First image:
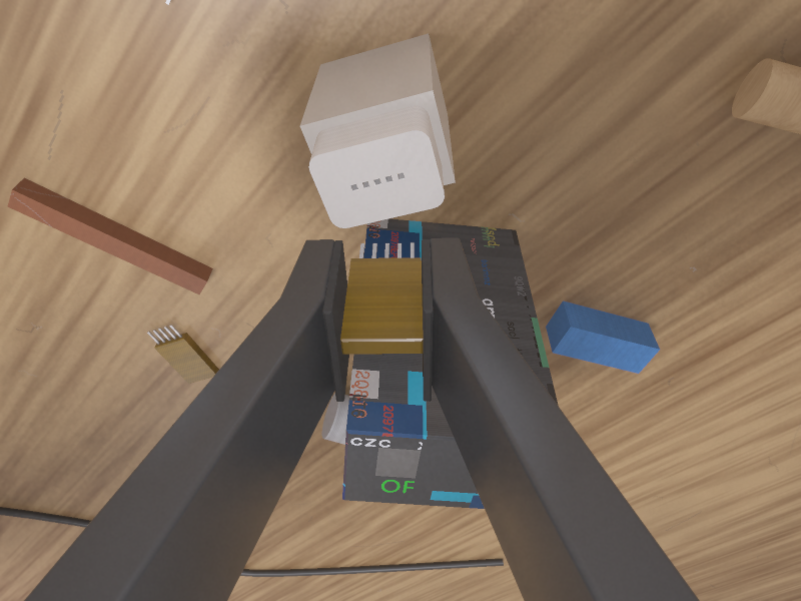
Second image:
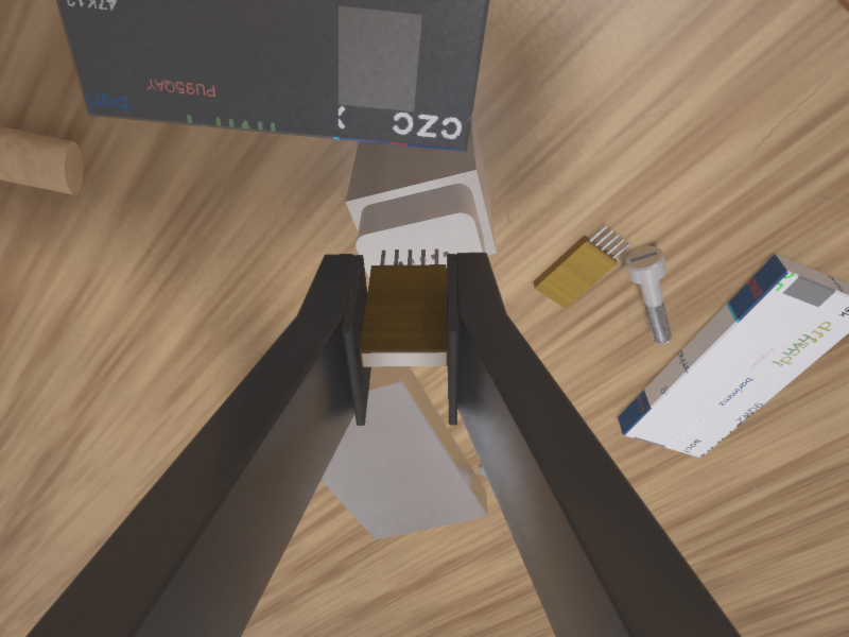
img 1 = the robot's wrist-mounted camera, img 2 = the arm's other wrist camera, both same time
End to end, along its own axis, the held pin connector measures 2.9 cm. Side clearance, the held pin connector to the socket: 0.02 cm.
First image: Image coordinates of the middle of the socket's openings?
(377, 182)

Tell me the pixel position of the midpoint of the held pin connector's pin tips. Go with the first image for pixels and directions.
(387, 244)

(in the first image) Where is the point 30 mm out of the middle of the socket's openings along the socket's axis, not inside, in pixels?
(369, 271)

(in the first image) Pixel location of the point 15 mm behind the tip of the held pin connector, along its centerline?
(385, 292)

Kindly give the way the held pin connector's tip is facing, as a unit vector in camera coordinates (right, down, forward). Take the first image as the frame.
[0.01, -0.66, 0.75]

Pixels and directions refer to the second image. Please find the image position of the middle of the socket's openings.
(422, 259)

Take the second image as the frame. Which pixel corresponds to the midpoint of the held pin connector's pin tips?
(410, 251)

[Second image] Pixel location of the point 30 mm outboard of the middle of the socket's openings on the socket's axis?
(420, 359)

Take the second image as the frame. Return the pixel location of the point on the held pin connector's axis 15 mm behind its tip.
(407, 300)

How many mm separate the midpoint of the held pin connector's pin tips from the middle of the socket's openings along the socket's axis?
9.7 mm

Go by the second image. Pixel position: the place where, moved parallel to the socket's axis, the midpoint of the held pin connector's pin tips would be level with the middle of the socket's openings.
(411, 223)

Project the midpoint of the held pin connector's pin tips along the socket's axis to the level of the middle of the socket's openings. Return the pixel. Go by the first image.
(388, 218)

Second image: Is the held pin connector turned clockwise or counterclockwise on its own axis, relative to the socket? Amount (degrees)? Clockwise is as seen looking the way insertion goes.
14° clockwise

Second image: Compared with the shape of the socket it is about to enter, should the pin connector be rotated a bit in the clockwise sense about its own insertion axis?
No

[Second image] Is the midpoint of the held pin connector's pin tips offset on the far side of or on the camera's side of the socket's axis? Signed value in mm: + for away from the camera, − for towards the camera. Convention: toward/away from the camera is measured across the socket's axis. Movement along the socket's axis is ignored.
-8.9

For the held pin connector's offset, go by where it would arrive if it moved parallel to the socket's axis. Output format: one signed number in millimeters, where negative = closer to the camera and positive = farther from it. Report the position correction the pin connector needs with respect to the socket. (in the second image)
8.9

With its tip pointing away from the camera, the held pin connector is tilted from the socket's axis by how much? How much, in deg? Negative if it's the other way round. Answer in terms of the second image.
0

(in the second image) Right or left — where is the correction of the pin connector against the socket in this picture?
Right

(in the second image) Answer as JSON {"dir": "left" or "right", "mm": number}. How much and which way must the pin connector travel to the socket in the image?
{"dir": "right", "mm": 2.6}

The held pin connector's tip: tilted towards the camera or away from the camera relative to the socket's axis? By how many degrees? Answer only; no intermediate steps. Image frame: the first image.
0°
